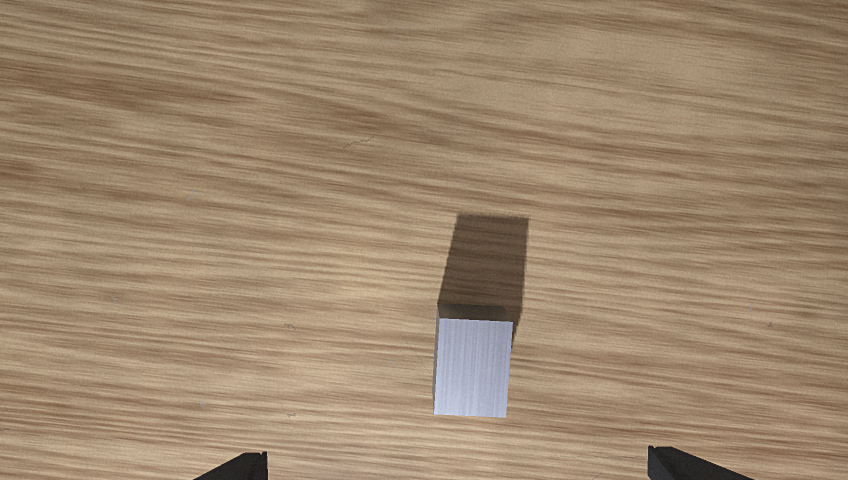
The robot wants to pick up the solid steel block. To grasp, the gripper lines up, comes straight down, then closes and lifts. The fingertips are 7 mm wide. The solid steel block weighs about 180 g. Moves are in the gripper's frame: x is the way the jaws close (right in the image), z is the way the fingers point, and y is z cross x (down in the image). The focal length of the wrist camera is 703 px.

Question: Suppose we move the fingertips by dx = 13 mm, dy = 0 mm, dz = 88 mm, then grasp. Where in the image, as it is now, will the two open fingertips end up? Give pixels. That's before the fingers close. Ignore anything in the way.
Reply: (355, 352) and (600, 349)

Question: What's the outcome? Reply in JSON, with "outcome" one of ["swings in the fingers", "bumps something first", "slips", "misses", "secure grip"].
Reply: {"outcome": "misses"}
